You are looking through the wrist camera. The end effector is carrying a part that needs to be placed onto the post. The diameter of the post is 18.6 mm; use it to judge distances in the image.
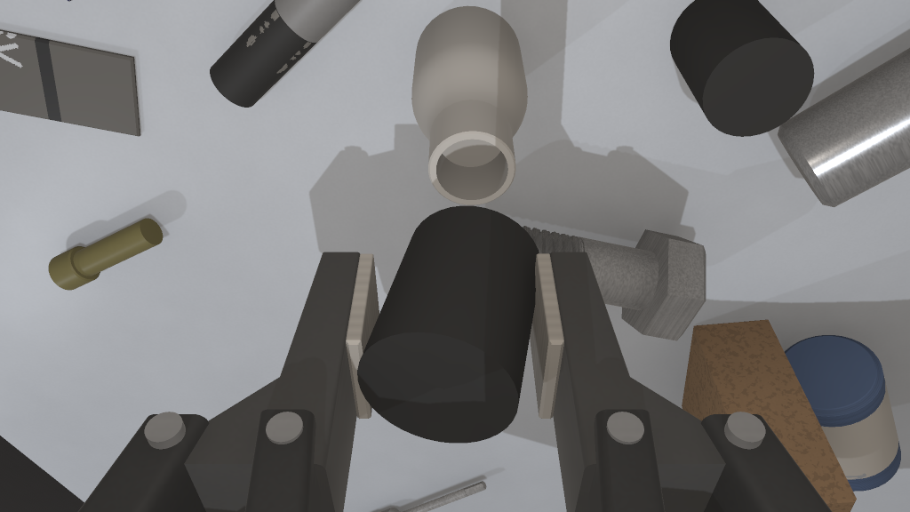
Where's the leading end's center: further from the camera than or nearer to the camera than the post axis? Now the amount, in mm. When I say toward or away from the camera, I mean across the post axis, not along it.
3.6 mm further
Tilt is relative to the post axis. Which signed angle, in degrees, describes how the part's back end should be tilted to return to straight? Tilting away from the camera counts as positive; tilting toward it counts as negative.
+2°
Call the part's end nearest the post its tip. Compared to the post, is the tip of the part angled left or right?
Right.
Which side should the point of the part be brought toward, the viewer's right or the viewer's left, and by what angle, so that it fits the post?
The viewer's left, 12°
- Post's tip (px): (472, 170)
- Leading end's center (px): (474, 260)
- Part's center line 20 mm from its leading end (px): (452, 335)
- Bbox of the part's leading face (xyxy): [410, 205, 540, 309]
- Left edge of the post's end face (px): (428, 172)
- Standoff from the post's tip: 24.8 mm
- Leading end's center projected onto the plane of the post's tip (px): (472, 184)
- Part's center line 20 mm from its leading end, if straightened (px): (477, 339)
